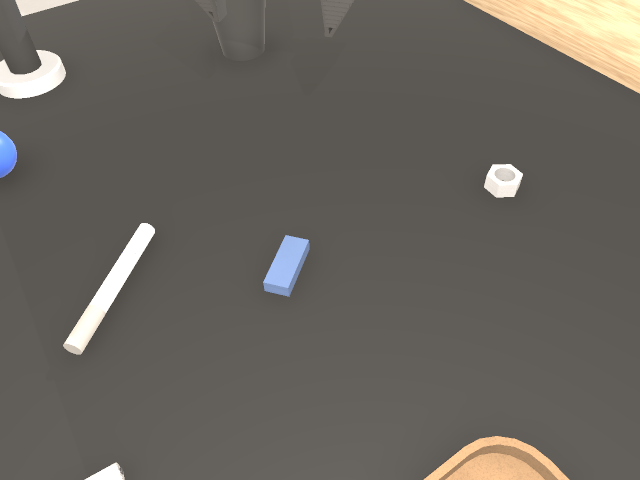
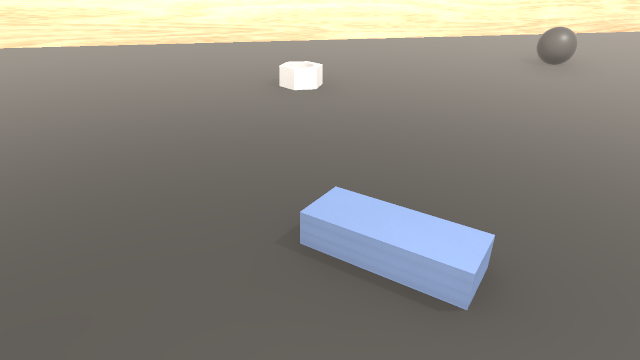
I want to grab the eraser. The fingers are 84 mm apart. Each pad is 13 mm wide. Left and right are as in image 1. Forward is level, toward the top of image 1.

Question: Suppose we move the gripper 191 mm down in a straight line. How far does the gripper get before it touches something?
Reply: All the way
